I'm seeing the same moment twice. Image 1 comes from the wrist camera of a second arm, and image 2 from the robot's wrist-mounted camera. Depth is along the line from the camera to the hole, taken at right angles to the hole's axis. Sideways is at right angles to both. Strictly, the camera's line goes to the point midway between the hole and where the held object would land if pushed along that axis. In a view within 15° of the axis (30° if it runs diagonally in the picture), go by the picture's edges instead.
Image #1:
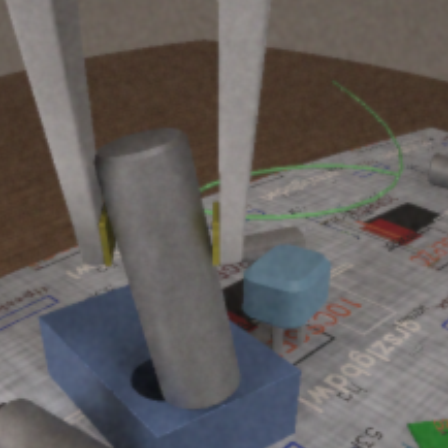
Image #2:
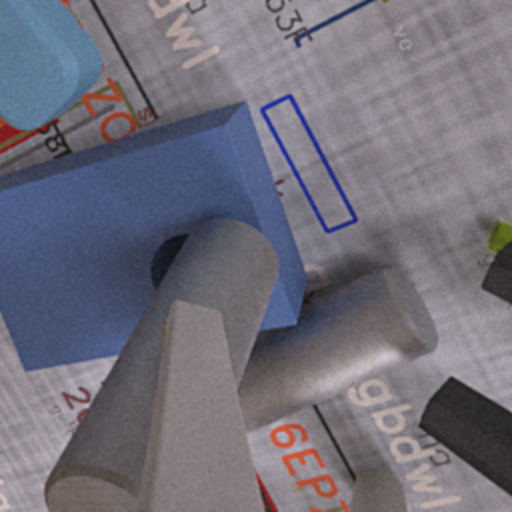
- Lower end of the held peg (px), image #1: (201, 386)
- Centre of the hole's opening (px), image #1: (169, 377)
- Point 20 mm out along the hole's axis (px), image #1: (166, 327)
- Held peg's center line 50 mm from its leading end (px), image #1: (165, 247)
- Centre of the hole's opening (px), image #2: (195, 276)
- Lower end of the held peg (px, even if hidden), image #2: (232, 257)
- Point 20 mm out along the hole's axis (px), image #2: (175, 311)
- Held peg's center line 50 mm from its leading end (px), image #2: (169, 392)
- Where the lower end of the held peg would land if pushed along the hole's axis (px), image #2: (234, 253)
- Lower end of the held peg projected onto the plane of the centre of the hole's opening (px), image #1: (202, 392)
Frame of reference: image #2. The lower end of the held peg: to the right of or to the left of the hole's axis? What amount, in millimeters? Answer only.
Right, 6.3 mm
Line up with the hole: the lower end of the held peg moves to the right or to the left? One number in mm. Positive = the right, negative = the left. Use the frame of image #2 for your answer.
-6.3
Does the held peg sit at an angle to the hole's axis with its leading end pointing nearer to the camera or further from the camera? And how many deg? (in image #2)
Nearer, 11.1°
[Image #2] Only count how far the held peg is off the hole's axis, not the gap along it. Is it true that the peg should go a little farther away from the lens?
Yes
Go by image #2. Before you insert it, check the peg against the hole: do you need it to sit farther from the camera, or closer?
Farther
